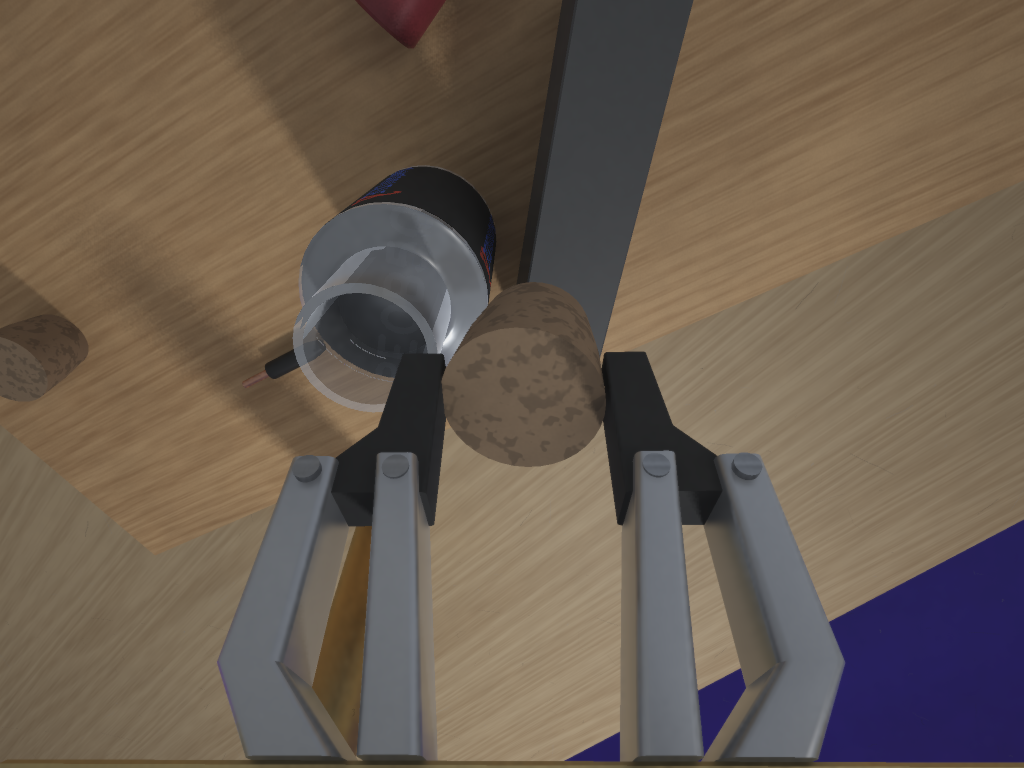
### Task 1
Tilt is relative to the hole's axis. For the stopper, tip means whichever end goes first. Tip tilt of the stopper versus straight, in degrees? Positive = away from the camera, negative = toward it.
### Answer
-4°
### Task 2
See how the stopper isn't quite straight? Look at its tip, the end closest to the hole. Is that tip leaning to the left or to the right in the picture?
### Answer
Right
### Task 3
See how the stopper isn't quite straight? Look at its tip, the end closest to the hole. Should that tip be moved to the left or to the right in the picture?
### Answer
Left
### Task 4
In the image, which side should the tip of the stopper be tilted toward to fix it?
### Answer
Left
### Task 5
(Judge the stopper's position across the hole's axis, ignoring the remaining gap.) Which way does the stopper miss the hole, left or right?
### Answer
right
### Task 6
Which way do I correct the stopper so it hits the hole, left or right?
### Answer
left
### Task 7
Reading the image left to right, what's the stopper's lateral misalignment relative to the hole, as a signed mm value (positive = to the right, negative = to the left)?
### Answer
+40.7 mm
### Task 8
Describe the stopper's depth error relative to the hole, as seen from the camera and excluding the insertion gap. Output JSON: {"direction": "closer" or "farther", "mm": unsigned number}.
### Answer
{"direction": "closer", "mm": 18.3}
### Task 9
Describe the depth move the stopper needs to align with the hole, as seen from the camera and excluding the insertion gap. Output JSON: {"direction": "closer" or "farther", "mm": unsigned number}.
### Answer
{"direction": "farther", "mm": 18.3}
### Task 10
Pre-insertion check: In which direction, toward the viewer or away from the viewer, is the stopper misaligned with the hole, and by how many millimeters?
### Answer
Toward the viewer, 18.3 mm
